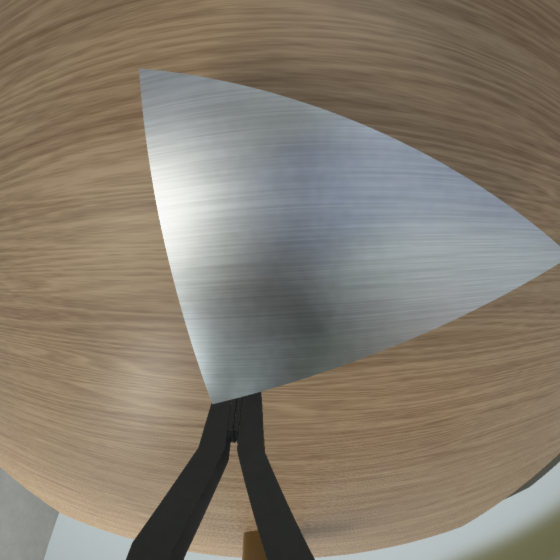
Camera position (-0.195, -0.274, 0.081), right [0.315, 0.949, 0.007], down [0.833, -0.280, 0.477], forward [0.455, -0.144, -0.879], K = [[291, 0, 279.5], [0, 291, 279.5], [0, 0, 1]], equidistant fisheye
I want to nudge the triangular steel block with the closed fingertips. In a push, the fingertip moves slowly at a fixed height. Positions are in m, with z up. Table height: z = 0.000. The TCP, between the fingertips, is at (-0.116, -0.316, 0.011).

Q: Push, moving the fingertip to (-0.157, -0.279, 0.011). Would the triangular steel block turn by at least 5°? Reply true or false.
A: true
